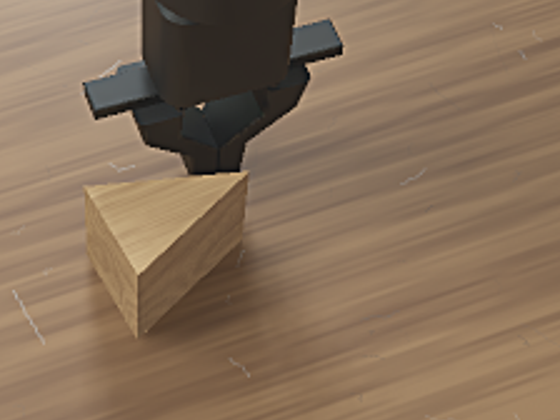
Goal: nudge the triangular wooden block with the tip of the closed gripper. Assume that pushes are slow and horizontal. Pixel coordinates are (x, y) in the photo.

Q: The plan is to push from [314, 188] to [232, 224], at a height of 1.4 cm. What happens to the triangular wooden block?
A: It slides along with almost no turn.
